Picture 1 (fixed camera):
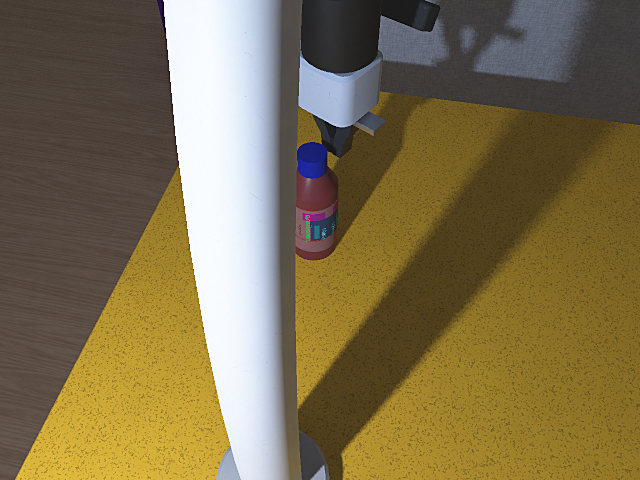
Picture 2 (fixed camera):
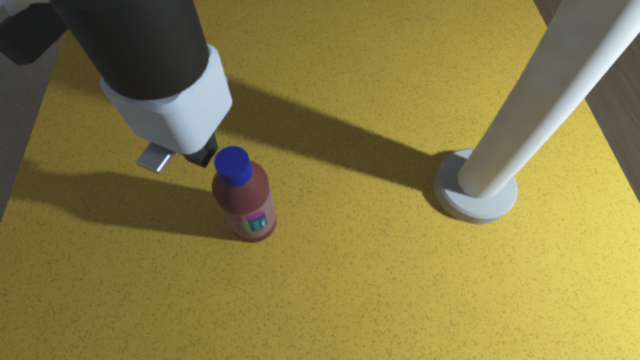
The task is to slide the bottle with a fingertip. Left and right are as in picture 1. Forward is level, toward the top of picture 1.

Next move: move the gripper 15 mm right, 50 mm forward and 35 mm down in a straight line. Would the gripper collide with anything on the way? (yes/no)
no
